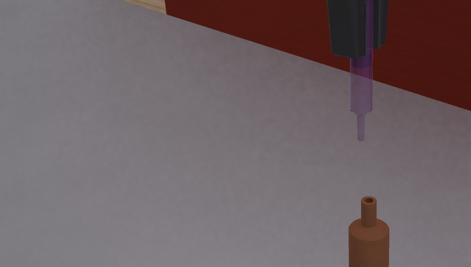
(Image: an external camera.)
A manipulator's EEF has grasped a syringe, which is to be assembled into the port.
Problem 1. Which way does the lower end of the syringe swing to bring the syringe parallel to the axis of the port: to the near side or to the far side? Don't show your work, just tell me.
Far side
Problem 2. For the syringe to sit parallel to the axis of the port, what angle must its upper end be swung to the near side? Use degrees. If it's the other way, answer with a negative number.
5
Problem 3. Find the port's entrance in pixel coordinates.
(368, 200)
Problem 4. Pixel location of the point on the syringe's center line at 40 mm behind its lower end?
(361, 59)
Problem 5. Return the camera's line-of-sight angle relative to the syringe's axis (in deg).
66°
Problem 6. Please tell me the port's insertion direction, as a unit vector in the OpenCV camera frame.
[0.08, 0.88, 0.47]
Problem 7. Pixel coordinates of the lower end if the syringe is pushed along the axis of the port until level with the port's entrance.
(361, 197)
